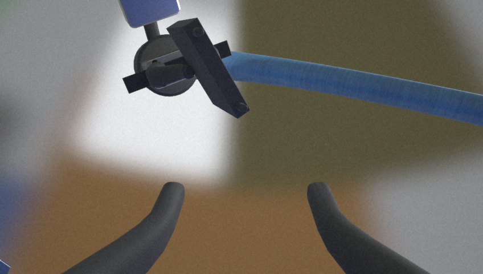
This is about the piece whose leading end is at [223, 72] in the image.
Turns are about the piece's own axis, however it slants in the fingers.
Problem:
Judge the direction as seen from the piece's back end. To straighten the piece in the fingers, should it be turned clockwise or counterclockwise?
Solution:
Counterclockwise

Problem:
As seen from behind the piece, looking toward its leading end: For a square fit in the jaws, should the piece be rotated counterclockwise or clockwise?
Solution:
Counterclockwise

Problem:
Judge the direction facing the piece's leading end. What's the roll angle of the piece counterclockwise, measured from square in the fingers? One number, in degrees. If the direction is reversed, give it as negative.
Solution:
12

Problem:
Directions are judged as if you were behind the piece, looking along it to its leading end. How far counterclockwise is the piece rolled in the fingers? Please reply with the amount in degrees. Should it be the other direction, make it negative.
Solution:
-12
